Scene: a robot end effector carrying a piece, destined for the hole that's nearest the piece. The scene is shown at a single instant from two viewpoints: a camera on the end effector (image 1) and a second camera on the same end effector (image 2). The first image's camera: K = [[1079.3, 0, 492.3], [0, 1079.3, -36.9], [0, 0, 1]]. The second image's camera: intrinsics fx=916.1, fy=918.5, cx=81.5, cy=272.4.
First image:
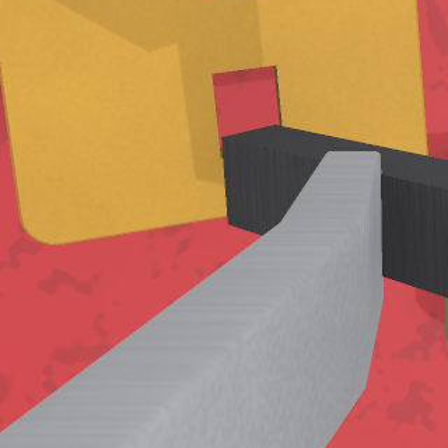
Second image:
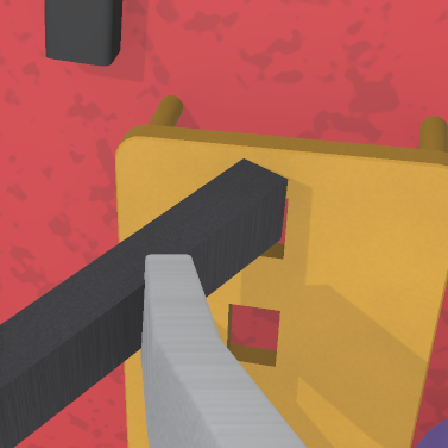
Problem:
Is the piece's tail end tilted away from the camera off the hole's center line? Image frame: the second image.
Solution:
yes
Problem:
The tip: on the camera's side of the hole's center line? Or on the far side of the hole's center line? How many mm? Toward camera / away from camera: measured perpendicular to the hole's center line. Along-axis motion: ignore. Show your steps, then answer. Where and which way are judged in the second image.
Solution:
The second image: tip at (264, 197), hole at (259, 226)
The first image: tip at (249, 172), hole at (248, 111)
Let g be the gap along the axis, d the offset away from the second image's camera, and s the offset to the right in the second image
s ≈ -0.5 mm
In the second image it looks -5.3 mm out along the axis: 0.56 g + 0.83 d = -5.3
In the first image it looks 9.0 mm out along the axis: 0.28 g - 0.89 d - 0.36 s = 9.0
Solving: g = 3.6 mm, d = -8.8 mm
So: 8.8 mm to the camera's side
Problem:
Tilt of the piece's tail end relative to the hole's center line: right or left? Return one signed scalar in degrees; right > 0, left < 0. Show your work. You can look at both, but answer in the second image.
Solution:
Tip at (264, 197)
50 mm back along its center line: (65, 343)
If it were straight, that would be at (211, 381)
The difference has a component of 155.8 px left
At about 6.78 px/mm, that's 155.8 / 6.78 = 23.0 mm
Its tail end leans asin(23.0 / 50) = 27° that way, so its tip points right
So: -27
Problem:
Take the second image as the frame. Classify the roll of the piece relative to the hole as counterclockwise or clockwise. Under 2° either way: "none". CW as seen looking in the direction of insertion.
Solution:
clockwise
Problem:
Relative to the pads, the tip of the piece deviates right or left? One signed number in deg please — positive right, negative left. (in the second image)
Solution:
+46
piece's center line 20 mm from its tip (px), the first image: (327, 193)
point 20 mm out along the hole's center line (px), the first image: (261, 149)
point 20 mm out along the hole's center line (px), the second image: (241, 288)
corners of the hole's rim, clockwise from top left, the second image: (234, 192), (288, 198), (283, 259), (232, 252)
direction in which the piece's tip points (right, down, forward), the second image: [0.71, -0.49, 0.50]
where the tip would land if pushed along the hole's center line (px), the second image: (267, 187)
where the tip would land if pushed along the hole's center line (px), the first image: (247, 165)
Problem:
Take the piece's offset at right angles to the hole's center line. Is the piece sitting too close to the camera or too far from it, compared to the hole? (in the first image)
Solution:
Too far
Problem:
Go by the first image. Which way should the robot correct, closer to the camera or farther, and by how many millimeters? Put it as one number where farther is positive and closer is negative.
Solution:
-8.4 mm
